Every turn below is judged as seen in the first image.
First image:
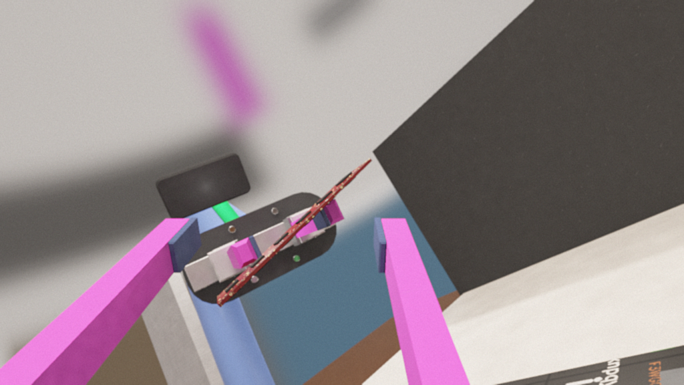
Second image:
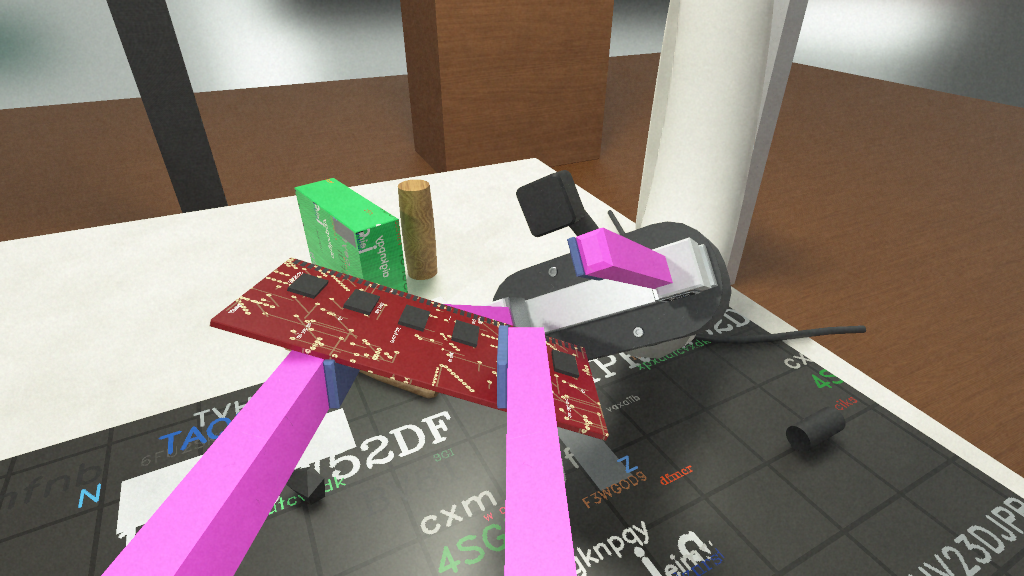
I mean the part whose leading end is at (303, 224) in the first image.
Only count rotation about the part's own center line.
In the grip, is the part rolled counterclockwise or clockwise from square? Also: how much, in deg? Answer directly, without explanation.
counterclockwise, 18.7 deg
